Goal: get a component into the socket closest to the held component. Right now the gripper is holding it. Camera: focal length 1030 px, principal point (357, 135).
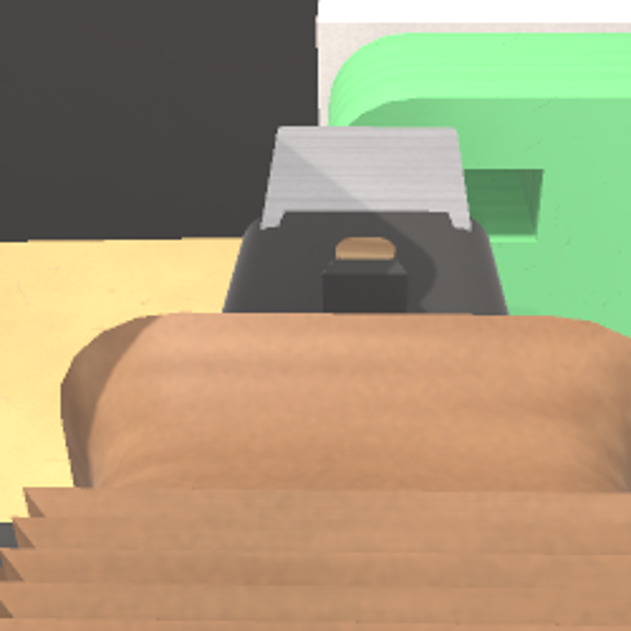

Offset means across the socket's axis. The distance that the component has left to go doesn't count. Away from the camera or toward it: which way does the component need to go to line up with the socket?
away

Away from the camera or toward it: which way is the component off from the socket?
toward

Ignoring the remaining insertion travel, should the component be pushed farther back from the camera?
Yes.

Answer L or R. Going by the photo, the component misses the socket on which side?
L
